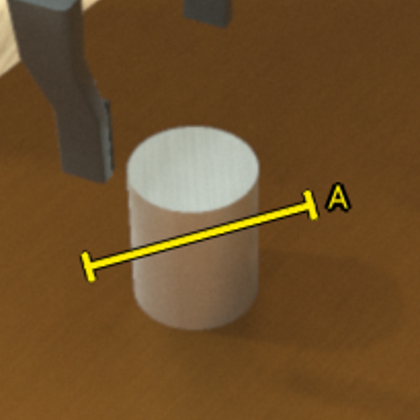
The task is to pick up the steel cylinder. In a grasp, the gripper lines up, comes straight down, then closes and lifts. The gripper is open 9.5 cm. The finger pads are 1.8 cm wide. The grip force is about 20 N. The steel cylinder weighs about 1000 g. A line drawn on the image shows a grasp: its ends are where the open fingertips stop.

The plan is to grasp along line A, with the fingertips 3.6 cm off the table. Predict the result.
It's held firmly, and lifts cleanly.
